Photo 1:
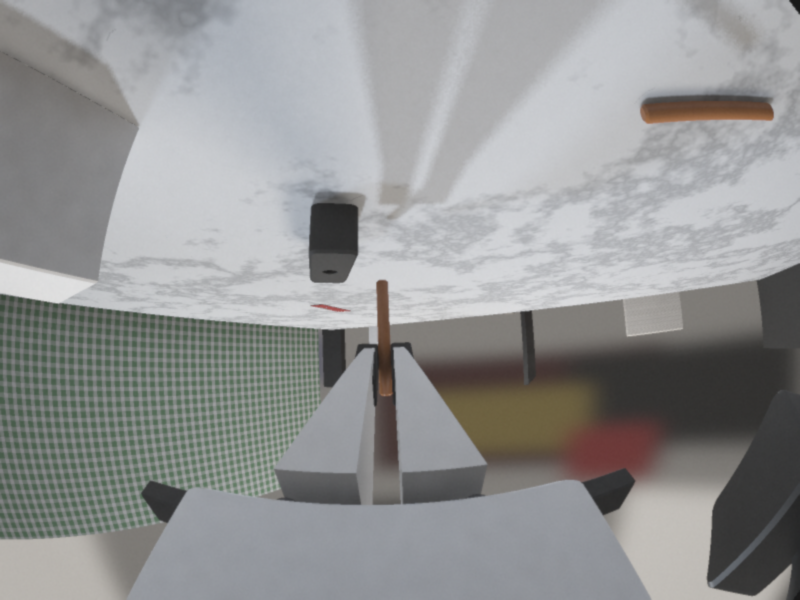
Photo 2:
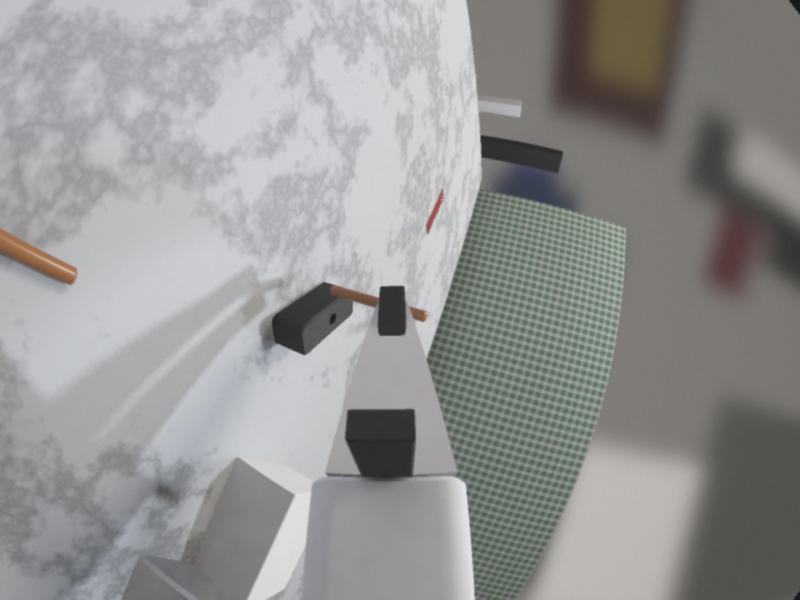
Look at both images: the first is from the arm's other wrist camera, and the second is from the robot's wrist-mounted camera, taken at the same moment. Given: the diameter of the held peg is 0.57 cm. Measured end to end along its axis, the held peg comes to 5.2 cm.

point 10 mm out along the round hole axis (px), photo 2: (347, 324)
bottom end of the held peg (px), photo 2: (332, 289)
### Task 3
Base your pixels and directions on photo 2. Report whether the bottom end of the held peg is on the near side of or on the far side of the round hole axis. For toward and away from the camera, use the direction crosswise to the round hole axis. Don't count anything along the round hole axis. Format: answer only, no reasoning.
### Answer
near side
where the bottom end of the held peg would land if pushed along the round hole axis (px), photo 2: (325, 287)
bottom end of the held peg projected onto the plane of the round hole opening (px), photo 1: (381, 269)
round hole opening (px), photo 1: (329, 272)
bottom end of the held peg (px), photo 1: (382, 280)
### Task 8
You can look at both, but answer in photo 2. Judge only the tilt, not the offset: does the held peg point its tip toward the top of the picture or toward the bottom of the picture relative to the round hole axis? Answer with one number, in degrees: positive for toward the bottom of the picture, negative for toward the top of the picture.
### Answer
0.0
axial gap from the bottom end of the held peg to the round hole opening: 5.1 mm
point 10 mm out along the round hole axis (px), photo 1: (329, 293)
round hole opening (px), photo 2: (333, 319)
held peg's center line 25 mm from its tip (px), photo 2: (374, 301)
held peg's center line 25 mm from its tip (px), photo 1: (383, 334)
